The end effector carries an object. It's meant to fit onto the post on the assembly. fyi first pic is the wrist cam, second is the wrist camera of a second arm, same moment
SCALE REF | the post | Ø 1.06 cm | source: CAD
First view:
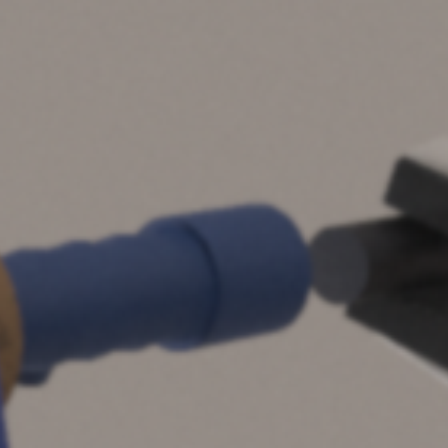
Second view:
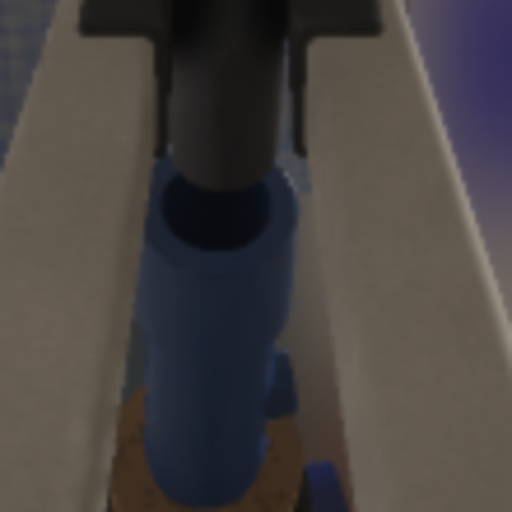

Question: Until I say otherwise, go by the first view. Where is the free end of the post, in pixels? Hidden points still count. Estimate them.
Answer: [335, 265]
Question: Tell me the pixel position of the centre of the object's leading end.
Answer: [262, 268]
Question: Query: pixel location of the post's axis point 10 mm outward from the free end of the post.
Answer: [282, 275]
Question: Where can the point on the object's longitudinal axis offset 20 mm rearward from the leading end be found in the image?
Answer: [146, 289]
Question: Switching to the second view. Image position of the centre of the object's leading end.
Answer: [216, 204]
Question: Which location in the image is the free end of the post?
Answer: [223, 145]
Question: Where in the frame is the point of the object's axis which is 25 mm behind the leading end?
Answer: [209, 343]
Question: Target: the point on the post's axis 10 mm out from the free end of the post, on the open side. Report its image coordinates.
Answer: [220, 209]
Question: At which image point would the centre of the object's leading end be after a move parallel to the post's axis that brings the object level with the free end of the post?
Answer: [220, 130]
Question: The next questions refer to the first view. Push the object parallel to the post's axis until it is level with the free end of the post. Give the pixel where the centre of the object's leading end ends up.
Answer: [325, 256]
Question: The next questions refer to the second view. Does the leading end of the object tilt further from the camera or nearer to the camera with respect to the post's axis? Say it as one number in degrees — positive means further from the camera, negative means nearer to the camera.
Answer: 0
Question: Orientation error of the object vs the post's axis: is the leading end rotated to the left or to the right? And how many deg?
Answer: 0°
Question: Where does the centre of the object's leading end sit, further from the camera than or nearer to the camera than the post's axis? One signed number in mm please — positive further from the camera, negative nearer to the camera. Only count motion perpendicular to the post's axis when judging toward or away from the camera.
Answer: 1.9
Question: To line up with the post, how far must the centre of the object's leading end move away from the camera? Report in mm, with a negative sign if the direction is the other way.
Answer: -1.9
